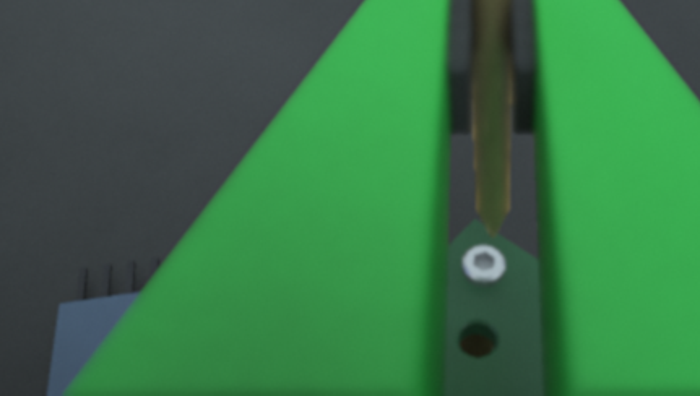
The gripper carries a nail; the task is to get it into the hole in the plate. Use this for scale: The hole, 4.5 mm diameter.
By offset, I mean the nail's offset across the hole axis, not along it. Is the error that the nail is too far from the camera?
Yes

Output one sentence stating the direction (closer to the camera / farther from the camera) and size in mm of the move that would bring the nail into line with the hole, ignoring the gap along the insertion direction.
Move it 7.0 mm closer to the camera.

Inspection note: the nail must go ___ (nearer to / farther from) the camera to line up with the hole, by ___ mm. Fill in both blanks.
Nearer to, 7.0 mm

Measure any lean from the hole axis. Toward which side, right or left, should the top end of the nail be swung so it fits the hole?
right

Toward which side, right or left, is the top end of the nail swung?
left

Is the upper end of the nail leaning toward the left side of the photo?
Yes

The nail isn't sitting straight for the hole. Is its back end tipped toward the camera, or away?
Toward

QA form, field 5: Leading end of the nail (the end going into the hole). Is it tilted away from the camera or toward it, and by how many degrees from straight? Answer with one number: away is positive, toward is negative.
2°
